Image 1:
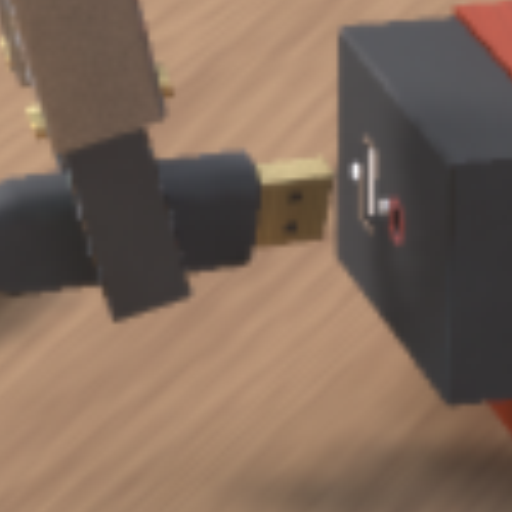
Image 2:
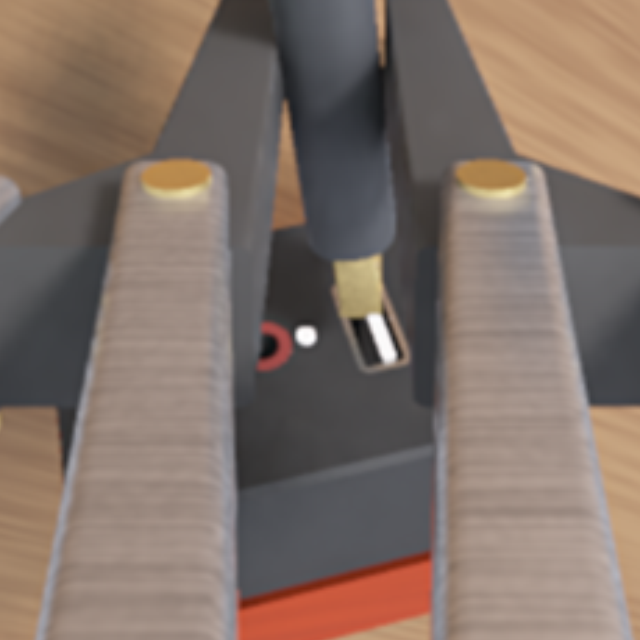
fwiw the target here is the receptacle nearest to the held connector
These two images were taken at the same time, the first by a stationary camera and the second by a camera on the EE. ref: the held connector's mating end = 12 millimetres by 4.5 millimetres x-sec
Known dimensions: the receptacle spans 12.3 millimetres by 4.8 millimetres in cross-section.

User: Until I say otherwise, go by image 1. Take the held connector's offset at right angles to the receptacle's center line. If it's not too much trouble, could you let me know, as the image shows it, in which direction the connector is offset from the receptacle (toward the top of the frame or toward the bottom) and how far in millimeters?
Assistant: Toward the bottom of the frame, 1.3 mm
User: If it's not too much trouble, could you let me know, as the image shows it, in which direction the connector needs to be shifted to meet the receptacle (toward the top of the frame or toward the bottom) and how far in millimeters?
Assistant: Toward the top of the frame, 1.3 mm
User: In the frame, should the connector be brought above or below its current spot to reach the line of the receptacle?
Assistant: Above
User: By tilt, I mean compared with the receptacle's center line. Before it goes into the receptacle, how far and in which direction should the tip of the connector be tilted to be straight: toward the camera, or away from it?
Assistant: 6° toward the camera
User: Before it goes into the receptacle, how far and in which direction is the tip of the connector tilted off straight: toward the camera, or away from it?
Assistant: 6° away from the camera
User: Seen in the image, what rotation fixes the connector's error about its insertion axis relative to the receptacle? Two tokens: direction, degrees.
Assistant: anticlockwise 15
